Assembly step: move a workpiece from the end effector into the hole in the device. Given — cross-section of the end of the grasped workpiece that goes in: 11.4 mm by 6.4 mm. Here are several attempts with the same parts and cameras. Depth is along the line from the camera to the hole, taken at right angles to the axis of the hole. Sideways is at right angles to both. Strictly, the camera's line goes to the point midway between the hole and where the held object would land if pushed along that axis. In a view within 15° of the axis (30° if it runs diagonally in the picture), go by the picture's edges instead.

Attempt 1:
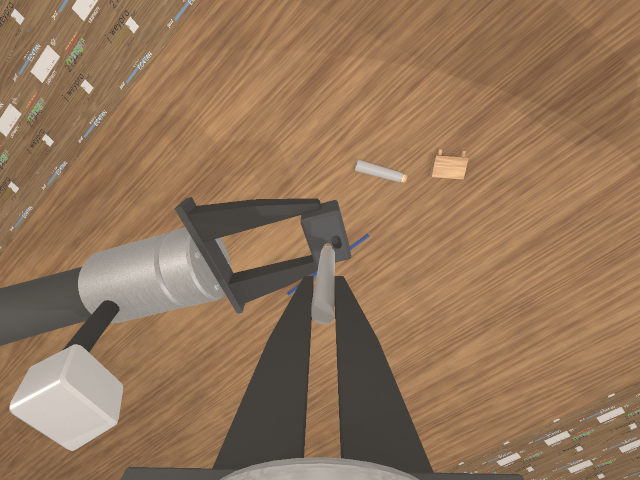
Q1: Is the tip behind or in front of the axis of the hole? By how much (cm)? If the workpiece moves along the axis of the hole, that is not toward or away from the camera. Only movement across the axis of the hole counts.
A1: behind, 0.22 cm
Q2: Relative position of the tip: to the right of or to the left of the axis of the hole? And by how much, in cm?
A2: left, 0.69 cm
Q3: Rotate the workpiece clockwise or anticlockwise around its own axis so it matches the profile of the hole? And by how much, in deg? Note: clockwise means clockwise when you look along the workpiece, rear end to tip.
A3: anticlockwise, 3°
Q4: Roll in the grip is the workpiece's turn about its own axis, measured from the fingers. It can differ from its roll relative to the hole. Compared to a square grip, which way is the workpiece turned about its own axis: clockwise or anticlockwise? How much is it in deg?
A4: anticlockwise, 13°
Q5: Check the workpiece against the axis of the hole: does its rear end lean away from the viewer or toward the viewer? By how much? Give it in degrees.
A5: toward, 5°

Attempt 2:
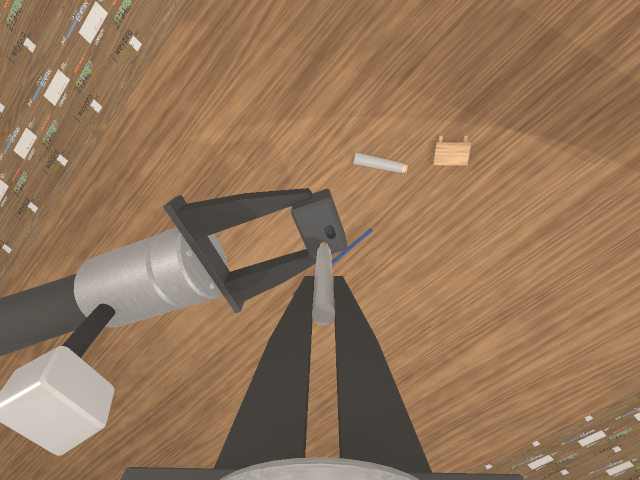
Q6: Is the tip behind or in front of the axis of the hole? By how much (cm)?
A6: behind, 1.27 cm
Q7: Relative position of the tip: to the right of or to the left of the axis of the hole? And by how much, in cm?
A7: left, 0.52 cm
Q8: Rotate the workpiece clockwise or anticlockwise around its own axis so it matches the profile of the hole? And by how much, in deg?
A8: anticlockwise, 20°
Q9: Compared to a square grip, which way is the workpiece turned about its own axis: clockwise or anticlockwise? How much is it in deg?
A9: 0°
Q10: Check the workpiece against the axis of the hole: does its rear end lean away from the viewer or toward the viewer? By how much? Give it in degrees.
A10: toward, 2°

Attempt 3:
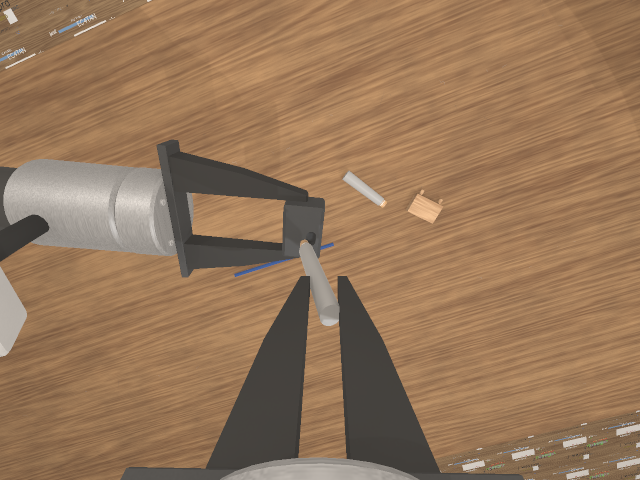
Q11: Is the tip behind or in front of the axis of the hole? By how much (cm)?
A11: behind, 0.26 cm
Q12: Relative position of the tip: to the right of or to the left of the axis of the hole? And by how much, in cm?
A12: left, 0.46 cm
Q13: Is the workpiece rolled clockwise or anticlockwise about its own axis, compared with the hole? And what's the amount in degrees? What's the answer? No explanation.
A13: anticlockwise, 5°
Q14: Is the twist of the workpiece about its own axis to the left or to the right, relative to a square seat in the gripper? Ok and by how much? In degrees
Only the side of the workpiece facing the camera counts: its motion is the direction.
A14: 0°

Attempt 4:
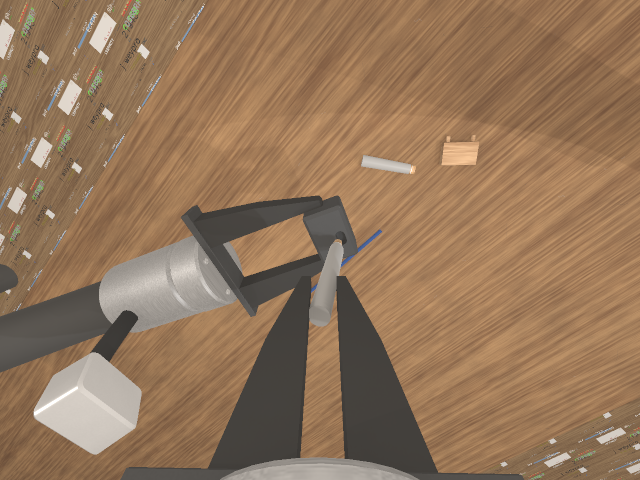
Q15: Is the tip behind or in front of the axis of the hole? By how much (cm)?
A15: behind, 0.29 cm
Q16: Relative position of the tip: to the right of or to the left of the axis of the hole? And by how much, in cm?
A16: left, 0.30 cm
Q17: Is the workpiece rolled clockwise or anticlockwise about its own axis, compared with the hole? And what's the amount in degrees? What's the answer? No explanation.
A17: clockwise, 22°
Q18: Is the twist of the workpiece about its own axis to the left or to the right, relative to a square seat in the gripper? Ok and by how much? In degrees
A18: 0°
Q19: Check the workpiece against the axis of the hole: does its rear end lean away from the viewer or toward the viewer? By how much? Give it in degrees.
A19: 0°

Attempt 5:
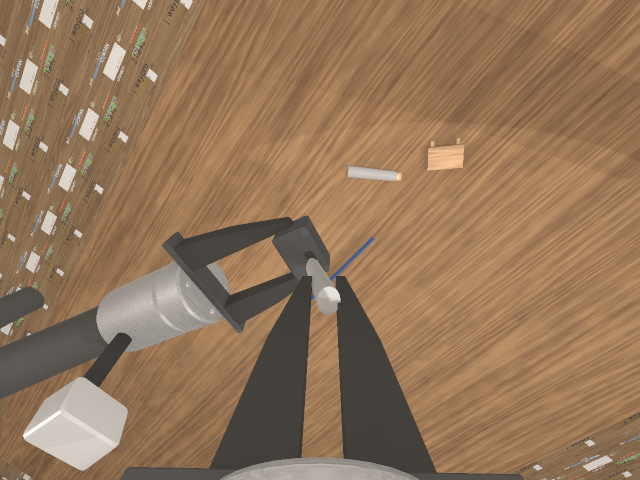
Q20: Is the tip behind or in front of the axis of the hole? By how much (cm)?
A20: behind, 0.23 cm
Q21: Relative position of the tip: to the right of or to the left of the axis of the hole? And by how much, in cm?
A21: right, 0.17 cm
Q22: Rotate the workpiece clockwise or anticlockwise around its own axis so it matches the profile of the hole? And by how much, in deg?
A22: anticlockwise, 26°
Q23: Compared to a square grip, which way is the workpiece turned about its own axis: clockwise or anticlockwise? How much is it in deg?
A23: anticlockwise, 1°
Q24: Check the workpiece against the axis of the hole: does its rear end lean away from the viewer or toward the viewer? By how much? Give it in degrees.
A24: toward, 21°

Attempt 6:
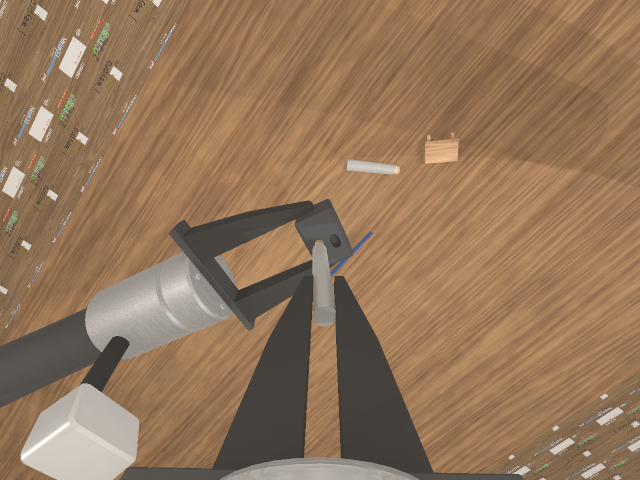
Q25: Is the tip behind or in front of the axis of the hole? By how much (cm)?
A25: behind, 0.13 cm
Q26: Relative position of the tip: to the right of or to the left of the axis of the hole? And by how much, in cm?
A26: left, 1.30 cm
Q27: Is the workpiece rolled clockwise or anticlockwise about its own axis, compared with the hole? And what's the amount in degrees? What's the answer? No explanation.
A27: clockwise, 25°
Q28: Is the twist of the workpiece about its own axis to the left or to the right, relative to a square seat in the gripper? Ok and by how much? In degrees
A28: 0°
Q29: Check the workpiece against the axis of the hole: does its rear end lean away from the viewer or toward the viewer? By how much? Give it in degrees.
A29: away, 2°

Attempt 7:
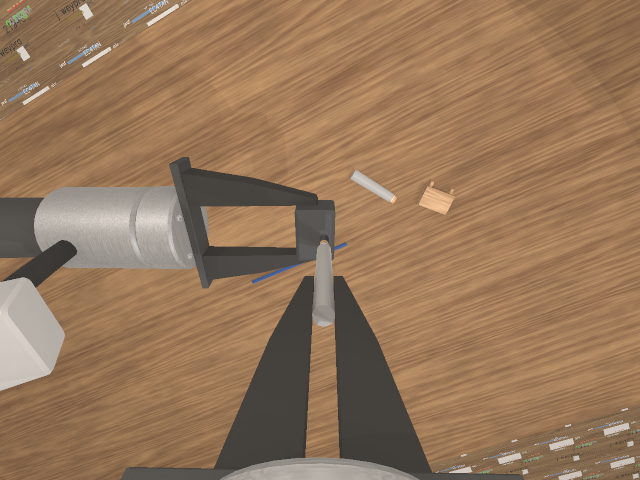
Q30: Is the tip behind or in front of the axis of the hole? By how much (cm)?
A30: 0.00 cm
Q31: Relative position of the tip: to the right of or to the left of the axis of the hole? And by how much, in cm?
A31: 0.00 cm
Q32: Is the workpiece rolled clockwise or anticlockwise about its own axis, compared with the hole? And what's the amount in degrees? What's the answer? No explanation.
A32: 0°
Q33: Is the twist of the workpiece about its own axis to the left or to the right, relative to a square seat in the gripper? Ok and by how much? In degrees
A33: 0°
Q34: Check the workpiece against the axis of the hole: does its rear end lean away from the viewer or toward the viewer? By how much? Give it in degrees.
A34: 0°

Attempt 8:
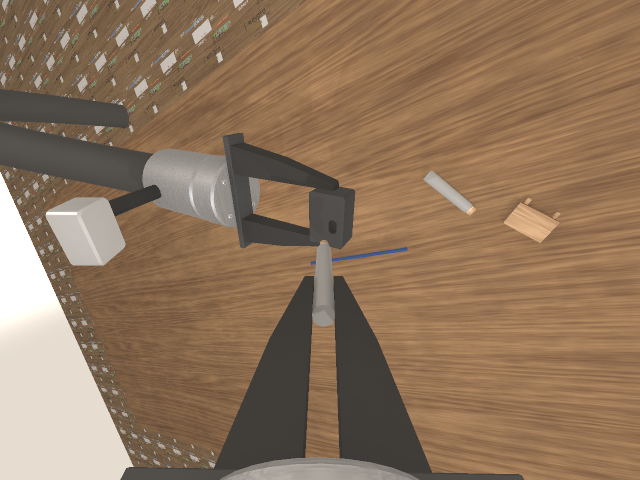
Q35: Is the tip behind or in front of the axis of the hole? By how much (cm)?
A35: behind, 0.71 cm
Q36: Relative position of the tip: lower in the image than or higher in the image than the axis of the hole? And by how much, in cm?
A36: lower, 0.60 cm
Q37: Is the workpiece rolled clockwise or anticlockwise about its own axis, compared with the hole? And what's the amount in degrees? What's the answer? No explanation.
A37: 0°
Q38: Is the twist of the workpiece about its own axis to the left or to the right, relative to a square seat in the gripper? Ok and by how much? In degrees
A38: 0°
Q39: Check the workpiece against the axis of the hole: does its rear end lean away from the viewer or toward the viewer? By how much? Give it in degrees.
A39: toward, 18°
